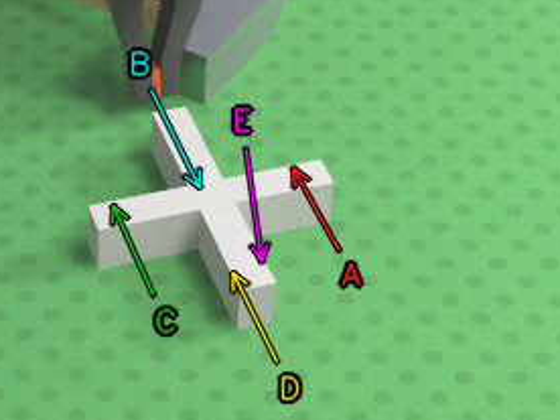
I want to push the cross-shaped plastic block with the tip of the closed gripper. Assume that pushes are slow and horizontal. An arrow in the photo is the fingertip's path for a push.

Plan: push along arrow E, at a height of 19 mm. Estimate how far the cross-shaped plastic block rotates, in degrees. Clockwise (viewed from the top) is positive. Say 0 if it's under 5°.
41
